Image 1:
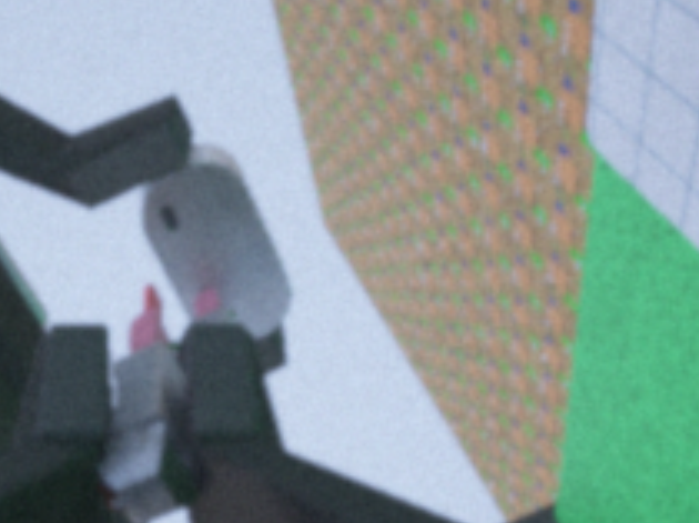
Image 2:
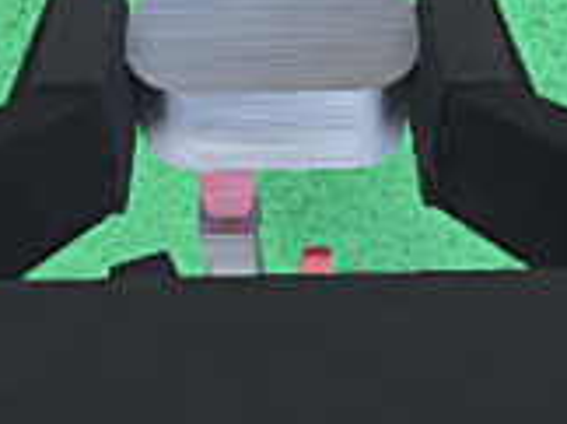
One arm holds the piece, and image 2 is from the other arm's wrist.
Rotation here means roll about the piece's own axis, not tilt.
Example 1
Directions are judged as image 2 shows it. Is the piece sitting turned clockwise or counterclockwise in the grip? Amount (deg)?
clockwise, 26.2 deg
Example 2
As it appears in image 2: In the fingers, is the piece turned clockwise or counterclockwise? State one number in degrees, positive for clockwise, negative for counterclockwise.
26.2
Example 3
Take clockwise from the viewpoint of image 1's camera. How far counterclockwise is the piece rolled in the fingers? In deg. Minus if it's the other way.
26.2
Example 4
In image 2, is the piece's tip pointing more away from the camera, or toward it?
toward
